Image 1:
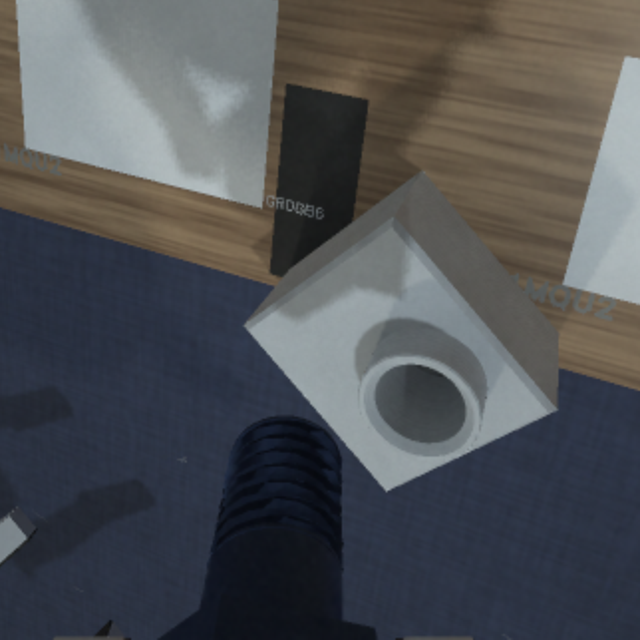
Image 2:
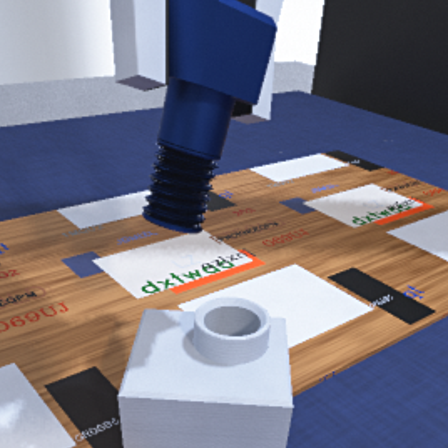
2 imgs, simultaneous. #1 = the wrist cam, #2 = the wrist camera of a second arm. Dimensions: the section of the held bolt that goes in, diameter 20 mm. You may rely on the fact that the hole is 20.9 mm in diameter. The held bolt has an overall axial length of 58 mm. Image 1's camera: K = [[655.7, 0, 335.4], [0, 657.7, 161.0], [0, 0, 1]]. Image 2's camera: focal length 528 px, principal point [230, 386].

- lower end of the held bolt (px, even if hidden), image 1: [286, 458]
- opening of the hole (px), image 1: [417, 410]
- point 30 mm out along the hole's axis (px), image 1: [383, 517]
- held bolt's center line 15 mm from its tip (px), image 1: [279, 531]
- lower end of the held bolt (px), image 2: [172, 224]
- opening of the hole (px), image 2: [232, 316]
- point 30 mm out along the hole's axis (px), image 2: [237, 238]
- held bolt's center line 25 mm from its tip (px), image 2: [191, 139]
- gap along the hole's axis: 35.0 mm
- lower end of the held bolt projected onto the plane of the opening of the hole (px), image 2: [173, 318]
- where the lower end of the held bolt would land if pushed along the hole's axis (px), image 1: [346, 346]
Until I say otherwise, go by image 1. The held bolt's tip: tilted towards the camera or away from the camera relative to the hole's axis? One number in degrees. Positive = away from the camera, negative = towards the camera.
6
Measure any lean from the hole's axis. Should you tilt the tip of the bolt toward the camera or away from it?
toward
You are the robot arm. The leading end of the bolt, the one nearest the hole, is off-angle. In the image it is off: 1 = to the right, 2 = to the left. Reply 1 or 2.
2
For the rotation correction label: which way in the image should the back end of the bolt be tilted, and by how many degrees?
Left, 18°
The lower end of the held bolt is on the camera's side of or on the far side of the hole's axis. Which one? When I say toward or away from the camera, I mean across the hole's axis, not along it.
camera's side
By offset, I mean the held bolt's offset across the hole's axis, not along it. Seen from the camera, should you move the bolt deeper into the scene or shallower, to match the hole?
Deeper
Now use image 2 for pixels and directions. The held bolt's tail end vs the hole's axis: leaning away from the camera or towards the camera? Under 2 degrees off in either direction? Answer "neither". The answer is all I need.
away
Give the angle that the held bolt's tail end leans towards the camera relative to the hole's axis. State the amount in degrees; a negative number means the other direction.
-13
